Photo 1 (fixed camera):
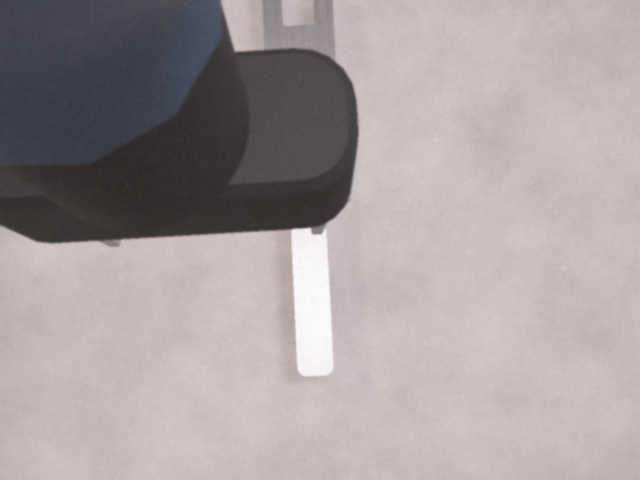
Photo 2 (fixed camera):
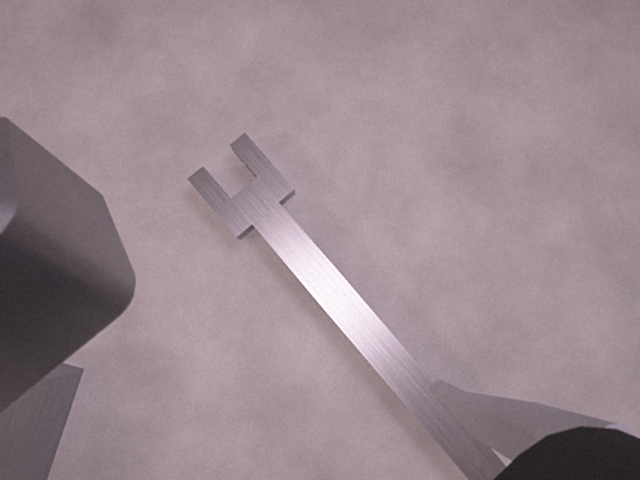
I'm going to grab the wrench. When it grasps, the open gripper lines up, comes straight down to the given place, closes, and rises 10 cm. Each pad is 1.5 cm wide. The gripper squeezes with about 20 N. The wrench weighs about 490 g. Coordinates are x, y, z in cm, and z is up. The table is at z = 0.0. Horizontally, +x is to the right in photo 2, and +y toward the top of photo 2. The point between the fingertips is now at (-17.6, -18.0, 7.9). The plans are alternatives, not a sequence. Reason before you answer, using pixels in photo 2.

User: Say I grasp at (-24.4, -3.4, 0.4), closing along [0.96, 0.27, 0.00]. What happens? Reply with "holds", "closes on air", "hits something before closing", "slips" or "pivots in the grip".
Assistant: Open fingertips: (151, 190) and (301, 150)
Their height above the table: 0.4 cm
Way in: clear.
The fingers overlap it by 0.8 cm from their tips.
Width at the pads: 4.9 cm
Once gripped, the pads press on it about 15° from head-on.
Weight: about 490 g
Center of mass: (335, 295), 9.6 cm horizontally from the middle of where it's gripped
That's more twist than the pads can resist.
Answer: pivots in the grip

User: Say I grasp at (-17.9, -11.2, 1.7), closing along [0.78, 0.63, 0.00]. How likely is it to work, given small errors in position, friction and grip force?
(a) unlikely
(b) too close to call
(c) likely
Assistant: Open fingertips: (268, 355) and (400, 248)
Their height above the table: 1.7 cm
Way in: clear.
Between the pads: nothing. They close 0.5 cm short of it.
Answer: a

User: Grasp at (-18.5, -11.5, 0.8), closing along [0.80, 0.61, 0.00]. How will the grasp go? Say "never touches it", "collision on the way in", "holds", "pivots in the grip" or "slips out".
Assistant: Open fingertips: (257, 357) and (388, 256)
Their height above the table: 0.8 cm
Way in: clear.
The fingers overlap it by 0.4 cm from their tips.
Width at the pads: 2.0 cm
Once gripped, the pads press on it head-on.
Weight: about 490 g
Center of mass: (335, 295), 0.0 cm horizontally from the middle of where it's gripped
The pads can hold that.
Answer: holds
